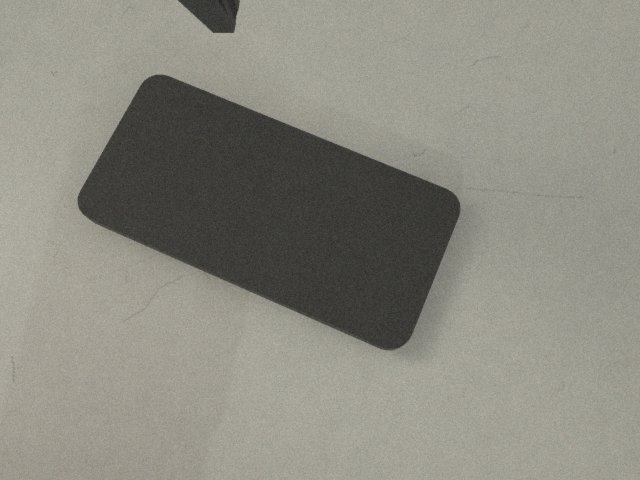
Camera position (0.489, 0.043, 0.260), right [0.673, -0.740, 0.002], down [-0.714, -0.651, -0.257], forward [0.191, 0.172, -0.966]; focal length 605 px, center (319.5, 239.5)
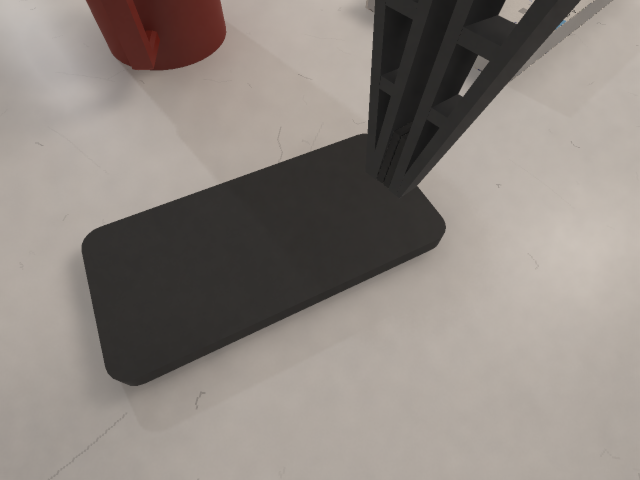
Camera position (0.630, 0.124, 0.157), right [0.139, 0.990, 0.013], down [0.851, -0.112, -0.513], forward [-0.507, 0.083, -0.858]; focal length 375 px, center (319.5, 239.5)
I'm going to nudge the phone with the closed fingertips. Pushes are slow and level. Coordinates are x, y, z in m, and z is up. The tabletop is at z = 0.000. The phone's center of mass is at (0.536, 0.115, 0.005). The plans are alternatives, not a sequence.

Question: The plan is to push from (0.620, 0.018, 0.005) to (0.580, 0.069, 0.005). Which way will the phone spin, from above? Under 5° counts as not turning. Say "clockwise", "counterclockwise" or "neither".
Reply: neither

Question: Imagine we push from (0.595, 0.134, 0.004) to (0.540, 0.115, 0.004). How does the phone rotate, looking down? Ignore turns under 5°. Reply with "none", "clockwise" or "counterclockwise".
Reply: none

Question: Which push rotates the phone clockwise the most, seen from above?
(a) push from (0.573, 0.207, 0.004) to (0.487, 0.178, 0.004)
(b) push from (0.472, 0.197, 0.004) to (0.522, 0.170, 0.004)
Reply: (b)

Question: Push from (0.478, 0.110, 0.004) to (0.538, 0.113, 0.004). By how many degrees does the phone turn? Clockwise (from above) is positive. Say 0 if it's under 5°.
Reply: 0

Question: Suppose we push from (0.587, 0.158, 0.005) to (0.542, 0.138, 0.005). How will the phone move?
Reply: It slides, and turns counterclockwise by about 15° (seen from above).
